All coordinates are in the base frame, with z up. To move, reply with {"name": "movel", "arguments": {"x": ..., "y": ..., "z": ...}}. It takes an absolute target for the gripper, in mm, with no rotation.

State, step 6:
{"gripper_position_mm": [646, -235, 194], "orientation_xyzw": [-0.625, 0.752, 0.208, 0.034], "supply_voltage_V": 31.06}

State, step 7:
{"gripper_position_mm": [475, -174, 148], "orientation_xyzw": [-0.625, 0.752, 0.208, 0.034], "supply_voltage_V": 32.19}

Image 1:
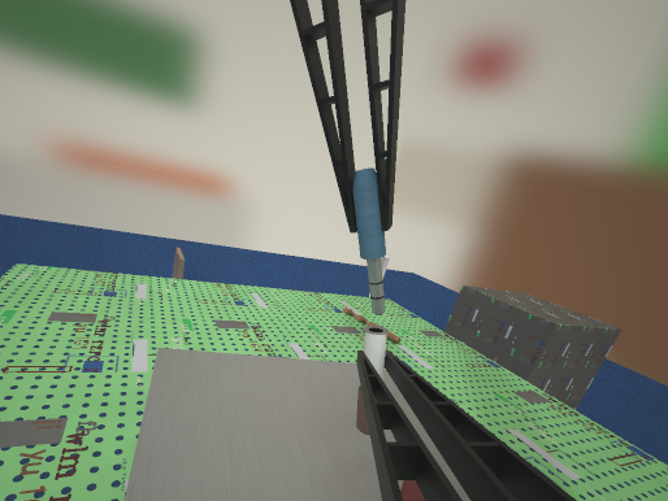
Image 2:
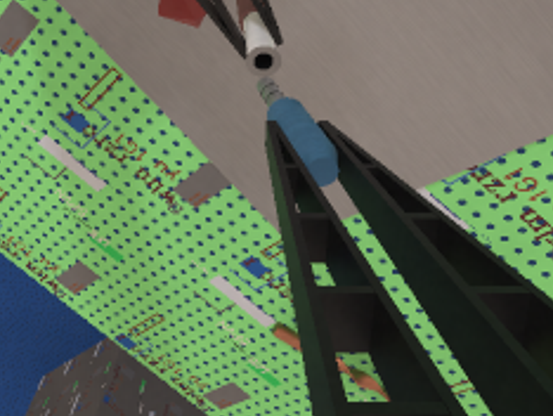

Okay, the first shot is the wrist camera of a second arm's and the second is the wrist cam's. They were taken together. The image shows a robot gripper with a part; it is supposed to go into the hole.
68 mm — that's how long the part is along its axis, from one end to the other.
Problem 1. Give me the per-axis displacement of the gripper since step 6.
[-171, 61, -46]

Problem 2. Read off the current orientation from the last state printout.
[-0.625, 0.752, 0.208, 0.034]
